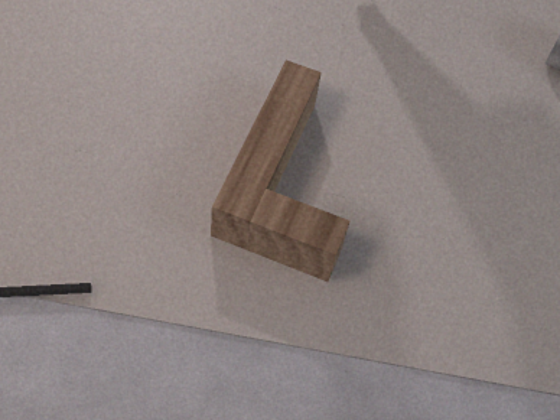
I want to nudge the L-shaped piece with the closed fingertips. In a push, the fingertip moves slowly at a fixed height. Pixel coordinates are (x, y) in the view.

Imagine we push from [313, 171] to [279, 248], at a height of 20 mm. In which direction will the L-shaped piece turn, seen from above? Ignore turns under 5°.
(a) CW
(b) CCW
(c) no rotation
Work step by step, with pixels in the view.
In the view, it goes mostly down.
The center of mass is at [275, 177].
The push's line passes right of the center of mass.
Pushing down, right of the center of mass, turns it clockwise.
Answer: a
